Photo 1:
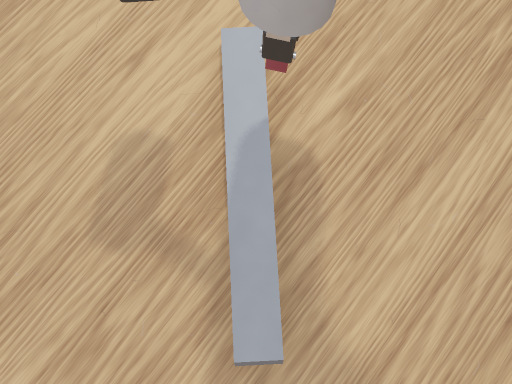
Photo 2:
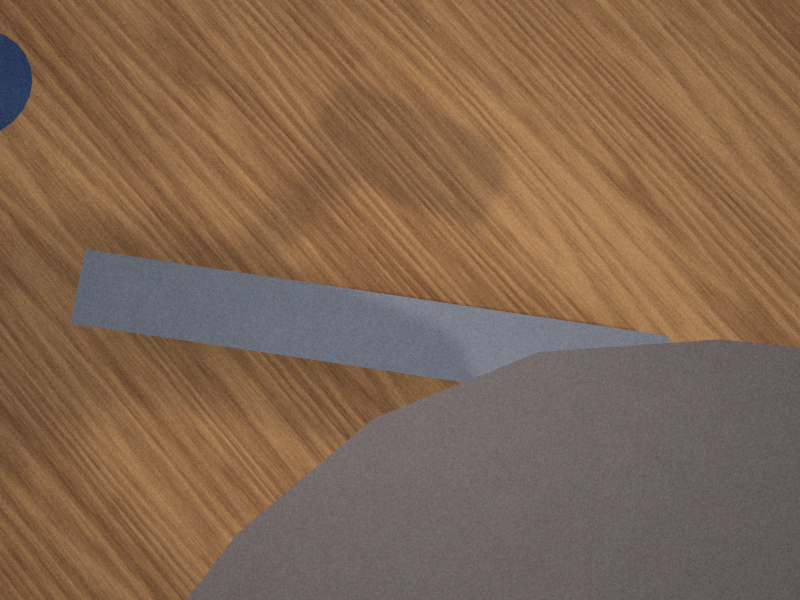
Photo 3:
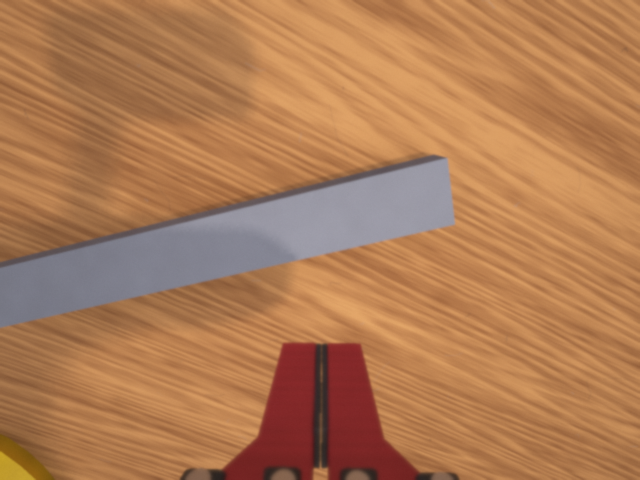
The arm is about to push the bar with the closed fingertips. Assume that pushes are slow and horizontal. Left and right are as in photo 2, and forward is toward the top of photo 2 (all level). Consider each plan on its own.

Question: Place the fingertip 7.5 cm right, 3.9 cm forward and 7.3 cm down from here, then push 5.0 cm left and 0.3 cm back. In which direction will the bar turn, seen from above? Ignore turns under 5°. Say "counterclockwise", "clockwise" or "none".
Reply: none

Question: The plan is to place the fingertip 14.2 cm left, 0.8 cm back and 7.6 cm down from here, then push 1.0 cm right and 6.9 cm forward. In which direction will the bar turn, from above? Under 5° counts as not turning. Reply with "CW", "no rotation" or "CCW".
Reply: CW

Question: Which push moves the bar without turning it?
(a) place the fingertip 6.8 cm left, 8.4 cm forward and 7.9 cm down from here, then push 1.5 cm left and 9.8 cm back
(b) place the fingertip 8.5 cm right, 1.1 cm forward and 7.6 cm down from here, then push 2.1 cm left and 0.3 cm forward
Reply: (b)

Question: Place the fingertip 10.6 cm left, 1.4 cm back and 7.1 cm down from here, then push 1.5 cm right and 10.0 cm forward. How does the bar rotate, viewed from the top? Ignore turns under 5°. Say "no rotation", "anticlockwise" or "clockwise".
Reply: clockwise

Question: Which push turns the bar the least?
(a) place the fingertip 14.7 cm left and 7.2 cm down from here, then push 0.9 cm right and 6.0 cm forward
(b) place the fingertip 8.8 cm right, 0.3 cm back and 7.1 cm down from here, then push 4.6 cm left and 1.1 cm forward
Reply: (b)

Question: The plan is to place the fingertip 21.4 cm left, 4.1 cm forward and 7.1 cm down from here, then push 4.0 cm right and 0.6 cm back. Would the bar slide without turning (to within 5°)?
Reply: Yes.

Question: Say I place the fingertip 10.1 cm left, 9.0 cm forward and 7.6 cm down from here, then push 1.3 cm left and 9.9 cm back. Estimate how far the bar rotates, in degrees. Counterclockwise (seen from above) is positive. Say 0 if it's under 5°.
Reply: 32

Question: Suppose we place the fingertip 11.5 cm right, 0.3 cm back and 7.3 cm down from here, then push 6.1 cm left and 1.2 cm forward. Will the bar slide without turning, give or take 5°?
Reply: Yes.
